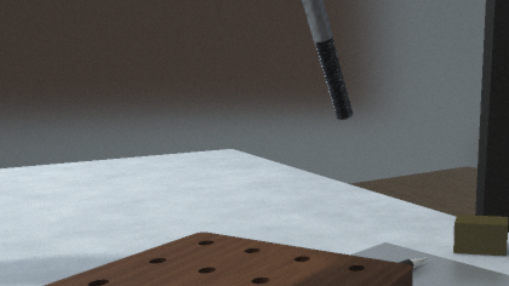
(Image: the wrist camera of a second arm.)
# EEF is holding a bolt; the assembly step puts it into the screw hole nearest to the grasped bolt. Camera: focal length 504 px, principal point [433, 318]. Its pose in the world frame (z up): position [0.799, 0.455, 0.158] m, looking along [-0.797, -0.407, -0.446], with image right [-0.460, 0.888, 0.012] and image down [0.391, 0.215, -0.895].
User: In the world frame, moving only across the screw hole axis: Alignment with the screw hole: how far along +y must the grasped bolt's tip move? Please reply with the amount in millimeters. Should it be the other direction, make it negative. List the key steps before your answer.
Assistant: Move right ≈ 0.6 mm, along [-0.60, 0.80, 0.00]
Move to the far side ≈ -0.4 mm, along [-0.80, -0.60, 0.00]
y: 0.6 × 0.8 + -0.4 × -0.6 = 0.7 mm
So: 0.7
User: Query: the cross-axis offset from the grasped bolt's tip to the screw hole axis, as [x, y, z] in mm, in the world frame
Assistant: [0.0, 0.8, 0.0]
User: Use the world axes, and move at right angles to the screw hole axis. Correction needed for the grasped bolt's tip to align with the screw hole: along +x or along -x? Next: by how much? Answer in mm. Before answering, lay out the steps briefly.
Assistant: Move right ≈ 0.6 mm, along [-0.60, 0.80, 0.00]
Move to the far side ≈ -0.4 mm, along [-0.80, -0.60, 0.00]
x: 0.6 × -0.6 + -0.4 × -0.8 = 0.0 mm
So: 0.0 mm
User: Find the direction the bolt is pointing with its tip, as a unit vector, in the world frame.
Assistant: [-0.35, 0.01, -0.94]
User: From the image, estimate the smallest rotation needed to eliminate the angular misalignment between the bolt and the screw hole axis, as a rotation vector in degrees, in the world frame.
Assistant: [0, -20, 0]
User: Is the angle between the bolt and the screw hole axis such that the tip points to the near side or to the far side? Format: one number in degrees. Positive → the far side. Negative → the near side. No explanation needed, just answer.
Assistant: 16
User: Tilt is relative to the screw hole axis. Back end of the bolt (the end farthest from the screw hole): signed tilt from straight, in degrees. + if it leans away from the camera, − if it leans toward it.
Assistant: -16°
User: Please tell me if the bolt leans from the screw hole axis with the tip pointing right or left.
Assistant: right
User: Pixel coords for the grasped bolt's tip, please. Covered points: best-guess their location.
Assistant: [345, 116]
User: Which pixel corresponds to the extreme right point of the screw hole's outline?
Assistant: [364, 267]
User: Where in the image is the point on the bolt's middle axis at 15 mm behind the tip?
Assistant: [328, 58]
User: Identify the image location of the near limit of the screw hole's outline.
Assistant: [356, 271]
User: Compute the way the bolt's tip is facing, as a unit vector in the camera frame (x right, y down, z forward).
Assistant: [0.15, 0.71, 0.69]
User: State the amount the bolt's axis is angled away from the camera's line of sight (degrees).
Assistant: 70
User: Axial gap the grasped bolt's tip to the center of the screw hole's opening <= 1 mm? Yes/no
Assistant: no
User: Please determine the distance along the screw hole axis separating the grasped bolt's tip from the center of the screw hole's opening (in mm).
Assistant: 44.1
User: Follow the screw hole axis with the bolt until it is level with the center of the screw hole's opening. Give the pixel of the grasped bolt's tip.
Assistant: [354, 267]
